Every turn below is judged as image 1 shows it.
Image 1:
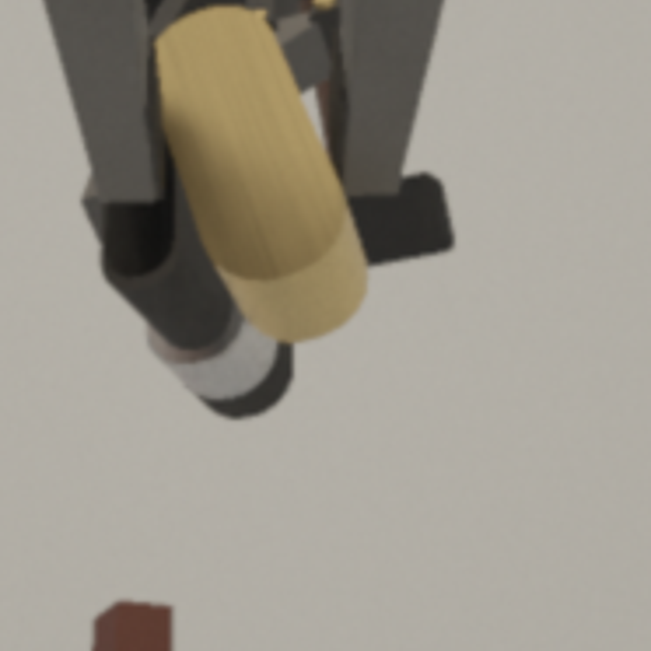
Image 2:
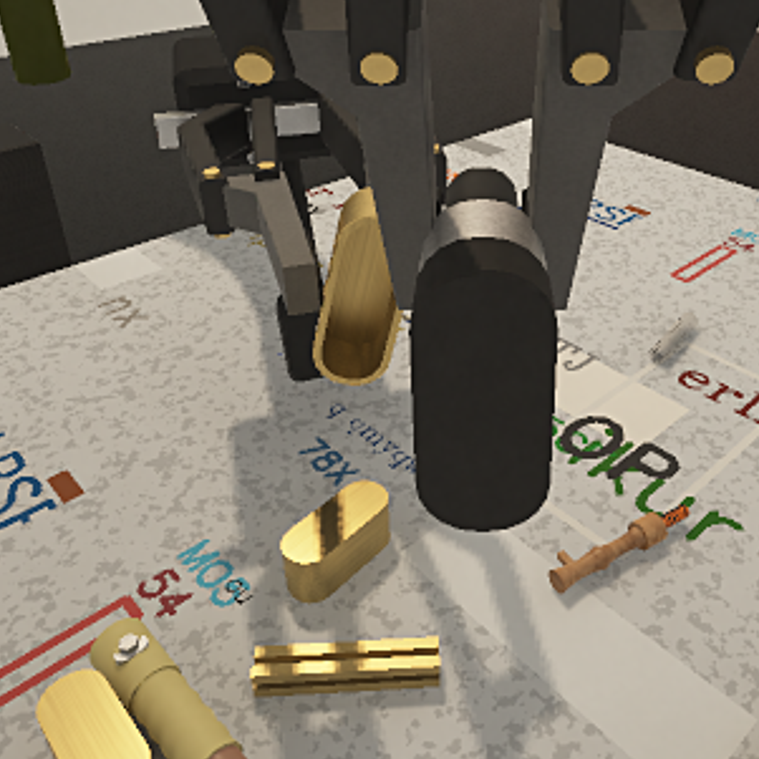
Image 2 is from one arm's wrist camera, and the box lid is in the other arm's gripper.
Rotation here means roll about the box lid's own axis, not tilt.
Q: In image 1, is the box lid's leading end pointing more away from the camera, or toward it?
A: away

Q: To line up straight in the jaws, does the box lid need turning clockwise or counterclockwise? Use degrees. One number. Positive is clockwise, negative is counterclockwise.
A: 16

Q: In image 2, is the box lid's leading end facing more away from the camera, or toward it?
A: toward
